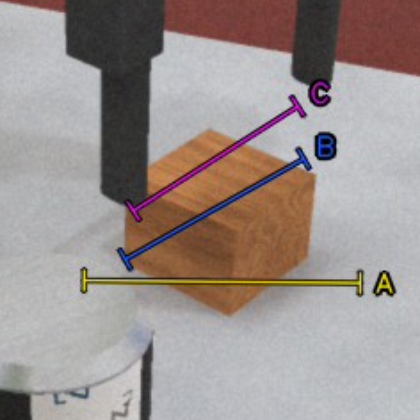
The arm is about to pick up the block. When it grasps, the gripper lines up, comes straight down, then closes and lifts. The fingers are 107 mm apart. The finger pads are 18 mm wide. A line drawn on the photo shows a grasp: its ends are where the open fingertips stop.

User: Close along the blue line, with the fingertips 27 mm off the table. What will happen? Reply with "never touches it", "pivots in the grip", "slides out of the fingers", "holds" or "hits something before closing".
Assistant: holds
